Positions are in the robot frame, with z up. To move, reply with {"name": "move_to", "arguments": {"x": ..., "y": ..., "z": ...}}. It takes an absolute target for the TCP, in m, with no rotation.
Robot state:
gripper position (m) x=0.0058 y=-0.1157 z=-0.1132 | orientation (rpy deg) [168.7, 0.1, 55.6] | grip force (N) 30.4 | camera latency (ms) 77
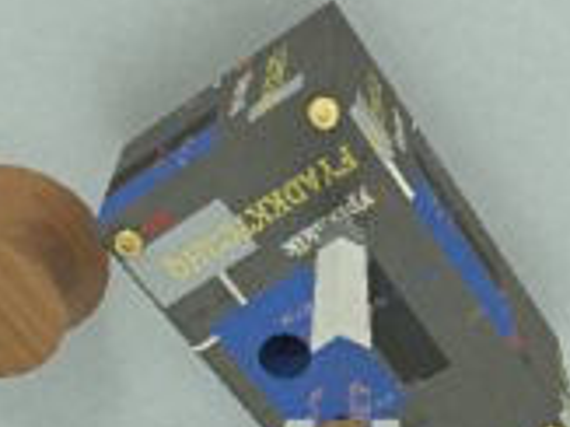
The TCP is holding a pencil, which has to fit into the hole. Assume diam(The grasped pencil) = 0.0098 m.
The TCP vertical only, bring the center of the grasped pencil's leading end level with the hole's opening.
{"name": "move_to", "arguments": {"x": 0.0058, "y": -0.1157, "z": -0.1206}}
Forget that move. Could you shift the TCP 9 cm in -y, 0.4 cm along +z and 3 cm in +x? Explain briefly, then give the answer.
Now at x=0.0058 y=-0.1157 z=-0.1132
Move by x=0.0300 y=-0.0900 z=0.0040
x: 0.0058 + 0.0300 = 0.0358
y: -0.1157 - 0.0900 = -0.2057
z: -0.1132 + 0.0040 = -0.1092
So: {"name": "move_to", "arguments": {"x": 0.0358, "y": -0.2057, "z": -0.1092}}
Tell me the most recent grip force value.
30.4 N
